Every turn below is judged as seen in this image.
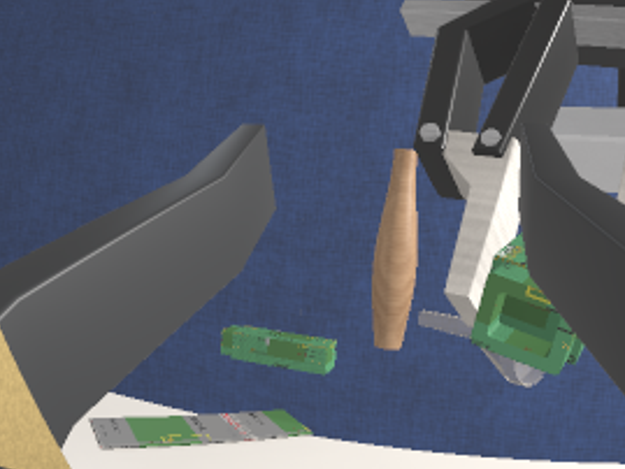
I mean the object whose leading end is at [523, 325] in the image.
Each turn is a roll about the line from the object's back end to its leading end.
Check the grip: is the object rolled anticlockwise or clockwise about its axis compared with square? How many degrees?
clockwise, 10 degrees
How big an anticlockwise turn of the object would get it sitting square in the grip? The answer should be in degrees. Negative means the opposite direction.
10
